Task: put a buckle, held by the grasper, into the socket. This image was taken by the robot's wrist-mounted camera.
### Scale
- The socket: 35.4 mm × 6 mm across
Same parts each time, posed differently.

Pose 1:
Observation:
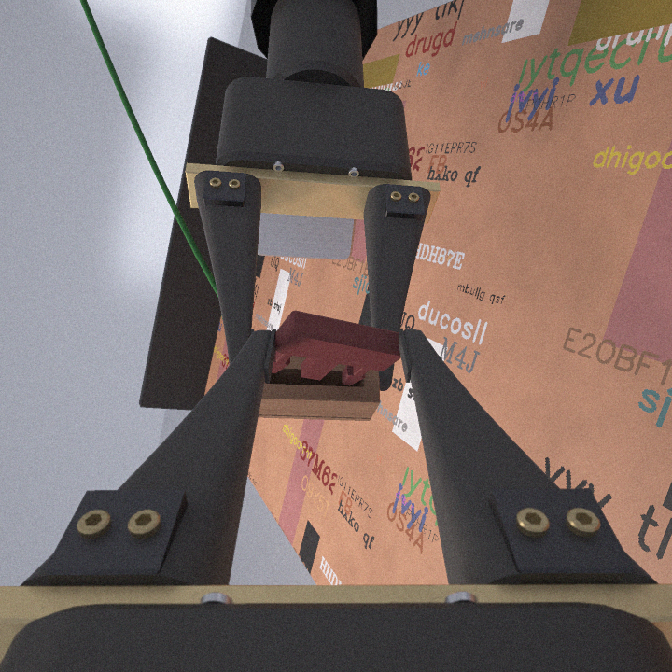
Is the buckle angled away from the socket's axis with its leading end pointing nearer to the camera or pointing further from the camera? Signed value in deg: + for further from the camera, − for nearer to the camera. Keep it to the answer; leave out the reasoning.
-5
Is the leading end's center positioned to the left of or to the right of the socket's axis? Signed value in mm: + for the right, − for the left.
-2.0
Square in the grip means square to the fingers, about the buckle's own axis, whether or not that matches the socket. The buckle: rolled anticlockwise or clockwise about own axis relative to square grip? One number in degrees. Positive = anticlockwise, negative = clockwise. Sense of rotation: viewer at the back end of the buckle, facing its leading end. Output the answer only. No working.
1
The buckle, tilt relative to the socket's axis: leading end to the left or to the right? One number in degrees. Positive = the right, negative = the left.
-18
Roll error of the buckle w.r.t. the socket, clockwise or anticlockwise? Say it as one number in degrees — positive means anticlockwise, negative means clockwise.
0
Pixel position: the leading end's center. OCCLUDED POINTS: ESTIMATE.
(310, 372)
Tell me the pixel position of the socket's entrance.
(315, 377)
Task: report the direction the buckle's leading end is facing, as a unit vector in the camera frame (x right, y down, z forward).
[-0.42, 0.42, 0.80]

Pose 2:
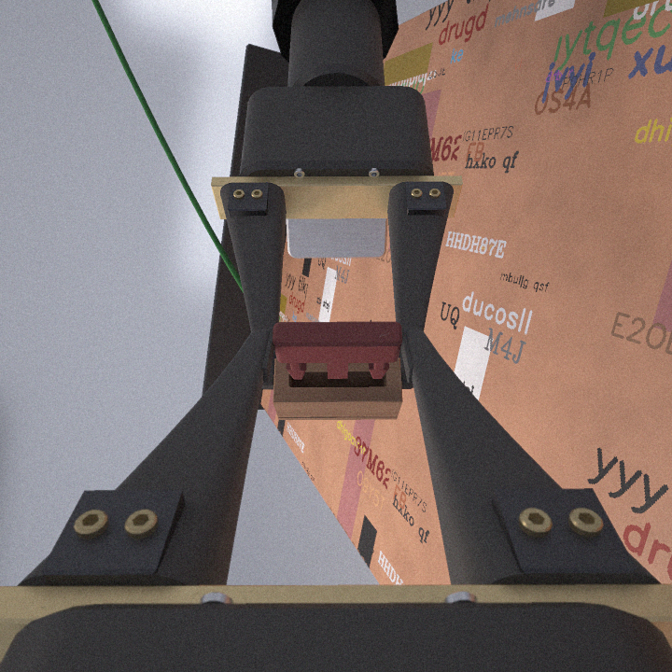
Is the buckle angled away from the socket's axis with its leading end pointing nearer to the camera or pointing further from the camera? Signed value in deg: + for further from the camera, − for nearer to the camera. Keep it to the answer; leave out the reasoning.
0
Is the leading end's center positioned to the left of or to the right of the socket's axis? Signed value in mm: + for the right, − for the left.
0.0
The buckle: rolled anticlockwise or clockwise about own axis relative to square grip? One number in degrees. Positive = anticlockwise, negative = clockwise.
0
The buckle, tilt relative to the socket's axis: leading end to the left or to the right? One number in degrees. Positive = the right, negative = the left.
0
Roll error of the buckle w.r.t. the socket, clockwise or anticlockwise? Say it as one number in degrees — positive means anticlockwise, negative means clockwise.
0
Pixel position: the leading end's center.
(337, 372)
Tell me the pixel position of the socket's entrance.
(337, 379)
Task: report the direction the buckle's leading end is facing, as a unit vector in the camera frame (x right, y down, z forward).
[0.00, 0.42, 0.91]

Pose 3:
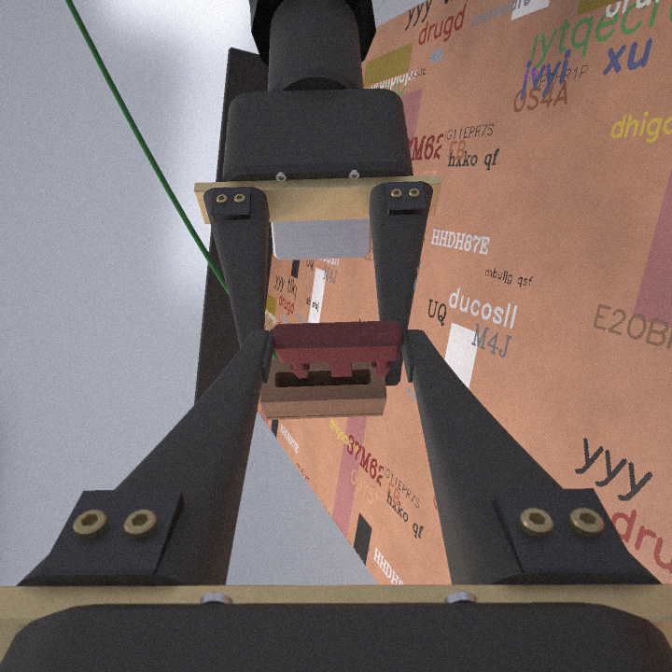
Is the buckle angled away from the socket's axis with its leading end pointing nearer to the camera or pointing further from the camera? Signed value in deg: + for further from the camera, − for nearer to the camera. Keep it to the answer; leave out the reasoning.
2
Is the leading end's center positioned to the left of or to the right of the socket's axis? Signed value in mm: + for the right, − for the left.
6.9
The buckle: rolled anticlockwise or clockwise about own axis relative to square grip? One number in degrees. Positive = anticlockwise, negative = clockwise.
0
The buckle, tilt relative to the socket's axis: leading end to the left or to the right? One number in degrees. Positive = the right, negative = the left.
3
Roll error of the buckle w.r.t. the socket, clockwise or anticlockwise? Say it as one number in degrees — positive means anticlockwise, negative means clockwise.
-2
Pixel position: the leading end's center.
(341, 370)
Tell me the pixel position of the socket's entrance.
(322, 378)
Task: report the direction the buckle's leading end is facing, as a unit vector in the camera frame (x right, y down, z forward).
[0.06, 0.40, 0.92]
